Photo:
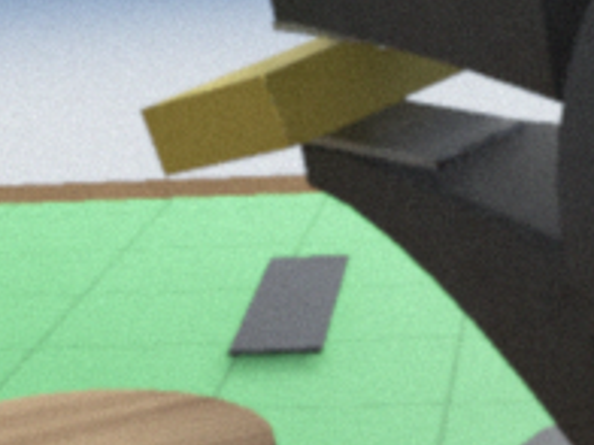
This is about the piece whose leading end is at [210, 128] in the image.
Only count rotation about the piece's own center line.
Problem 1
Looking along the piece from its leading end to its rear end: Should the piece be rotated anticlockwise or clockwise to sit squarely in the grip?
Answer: Clockwise
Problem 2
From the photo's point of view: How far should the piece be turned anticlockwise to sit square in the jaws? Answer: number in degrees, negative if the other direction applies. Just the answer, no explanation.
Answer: -15
